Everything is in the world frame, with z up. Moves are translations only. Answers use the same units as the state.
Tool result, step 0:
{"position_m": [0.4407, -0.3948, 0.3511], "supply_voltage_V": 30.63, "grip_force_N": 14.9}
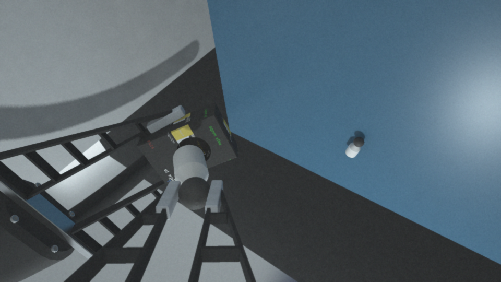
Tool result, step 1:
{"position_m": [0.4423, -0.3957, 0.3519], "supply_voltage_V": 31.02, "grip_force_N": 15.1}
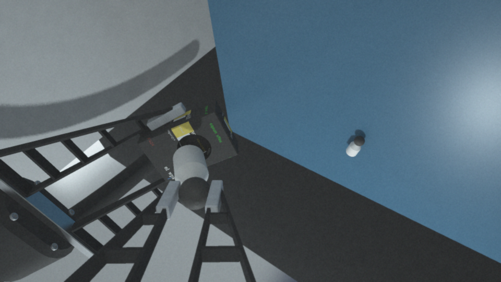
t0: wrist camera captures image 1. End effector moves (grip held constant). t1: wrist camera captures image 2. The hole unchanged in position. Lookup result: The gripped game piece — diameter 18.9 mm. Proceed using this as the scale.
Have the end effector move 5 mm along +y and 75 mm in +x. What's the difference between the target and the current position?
[0.0750, 0.0050, 0.0000]
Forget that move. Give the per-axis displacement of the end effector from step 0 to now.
[0.0016, -0.0009, 0.0008]
